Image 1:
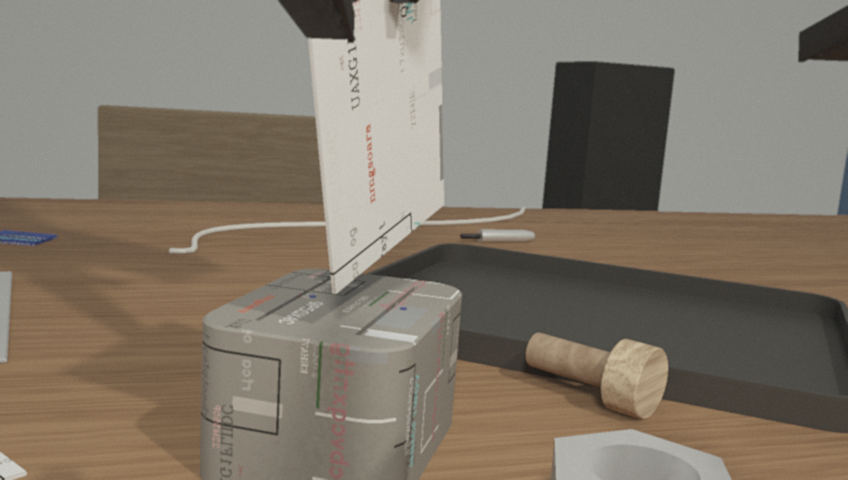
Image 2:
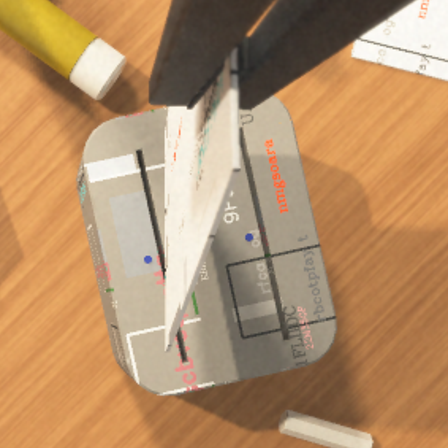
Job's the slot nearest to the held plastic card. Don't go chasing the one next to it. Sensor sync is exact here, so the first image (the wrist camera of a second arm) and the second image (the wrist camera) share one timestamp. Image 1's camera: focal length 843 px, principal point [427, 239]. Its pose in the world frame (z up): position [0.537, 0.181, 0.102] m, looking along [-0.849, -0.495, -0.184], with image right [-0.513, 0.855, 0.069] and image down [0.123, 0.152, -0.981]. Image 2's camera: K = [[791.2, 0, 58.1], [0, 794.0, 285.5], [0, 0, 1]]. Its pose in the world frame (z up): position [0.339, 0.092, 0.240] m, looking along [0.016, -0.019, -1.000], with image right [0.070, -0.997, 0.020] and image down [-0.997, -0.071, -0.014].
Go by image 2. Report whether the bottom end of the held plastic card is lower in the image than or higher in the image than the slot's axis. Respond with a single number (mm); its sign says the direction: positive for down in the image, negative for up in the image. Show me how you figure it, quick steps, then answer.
Tip at [166, 237], slot at [162, 256]
Gap along the axis ≈ 17.8 mm
Pushed straight in, it lands at [155, 242]
Its miss has a component of 13.6 px up in the image
Scale that way ≈ 3.99 px/mm
Offset = 13.6 / 3.99 = 3.4 mm
Answer: -3.4

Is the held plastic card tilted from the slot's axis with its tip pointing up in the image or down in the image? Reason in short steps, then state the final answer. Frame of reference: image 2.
Tip at [166, 237]
50 mm back along its center line: [194, 123]
If it were straight, that would be at [214, 214]
The difference has a component of 93.4 px up in the image
At about 5.98 px/mm, that's 93.4 / 5.98 = 15.6 mm
Its back end leans asin(15.6 / 50) = 18° that way, so its tip points down in the image
Answer: Down

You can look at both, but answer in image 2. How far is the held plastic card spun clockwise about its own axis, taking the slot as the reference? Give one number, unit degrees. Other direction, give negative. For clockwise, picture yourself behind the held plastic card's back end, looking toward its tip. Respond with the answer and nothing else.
15

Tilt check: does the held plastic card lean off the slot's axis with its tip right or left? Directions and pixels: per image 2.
Right
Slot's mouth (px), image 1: [390, 307]
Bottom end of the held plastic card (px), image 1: [393, 245]
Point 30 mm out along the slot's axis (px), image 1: [396, 197]
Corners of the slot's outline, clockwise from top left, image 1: [354, 333], [413, 286], [418, 286], [360, 334]
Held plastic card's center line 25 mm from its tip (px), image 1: [388, 157]
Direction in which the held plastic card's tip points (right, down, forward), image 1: [0.03, 0.88, 0.47]
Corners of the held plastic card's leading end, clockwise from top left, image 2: [164, 138], [168, 138], [169, 346], [165, 346]
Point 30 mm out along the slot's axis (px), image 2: [183, 249]
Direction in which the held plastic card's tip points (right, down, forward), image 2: [0.04, 0.33, 0.94]
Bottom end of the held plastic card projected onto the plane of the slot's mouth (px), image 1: [389, 311]
